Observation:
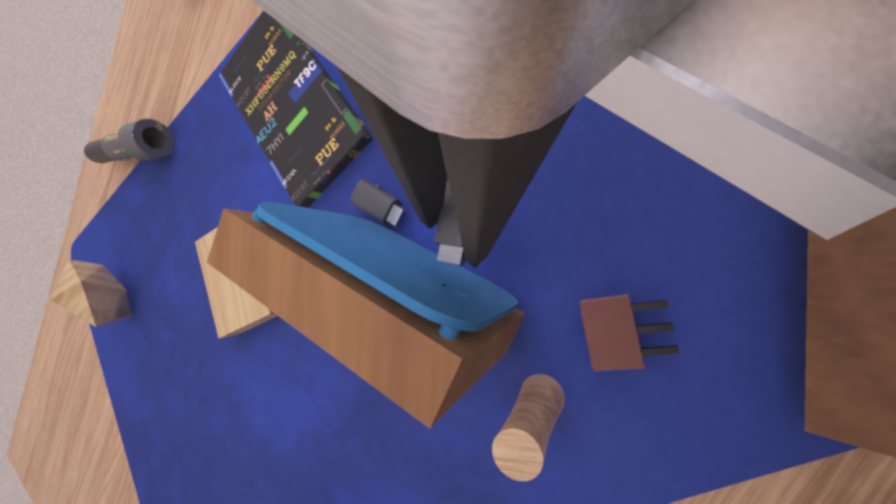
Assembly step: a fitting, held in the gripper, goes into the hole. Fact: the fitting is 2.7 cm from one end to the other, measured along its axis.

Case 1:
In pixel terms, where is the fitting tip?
(450, 263)

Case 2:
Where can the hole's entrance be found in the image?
(454, 290)

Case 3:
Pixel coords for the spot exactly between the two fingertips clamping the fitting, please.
(453, 239)

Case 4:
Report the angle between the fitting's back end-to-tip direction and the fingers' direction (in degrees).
69

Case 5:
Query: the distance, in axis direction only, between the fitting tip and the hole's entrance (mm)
7.3

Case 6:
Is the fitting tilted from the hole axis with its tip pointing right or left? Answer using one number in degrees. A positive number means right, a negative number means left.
12

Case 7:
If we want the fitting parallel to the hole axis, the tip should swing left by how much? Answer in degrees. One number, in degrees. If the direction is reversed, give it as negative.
12

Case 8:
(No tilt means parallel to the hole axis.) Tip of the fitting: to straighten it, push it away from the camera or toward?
Away

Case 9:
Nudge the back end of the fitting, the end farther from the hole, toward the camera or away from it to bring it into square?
Toward the camera

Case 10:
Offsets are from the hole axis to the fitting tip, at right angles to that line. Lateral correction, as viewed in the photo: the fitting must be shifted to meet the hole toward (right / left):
Right

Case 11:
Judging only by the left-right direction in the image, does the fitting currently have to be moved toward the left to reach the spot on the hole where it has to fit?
No

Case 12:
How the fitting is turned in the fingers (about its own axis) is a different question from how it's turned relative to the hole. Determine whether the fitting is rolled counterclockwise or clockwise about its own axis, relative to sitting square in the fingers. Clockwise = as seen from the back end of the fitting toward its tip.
Clockwise

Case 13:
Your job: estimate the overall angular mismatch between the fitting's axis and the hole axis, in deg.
17
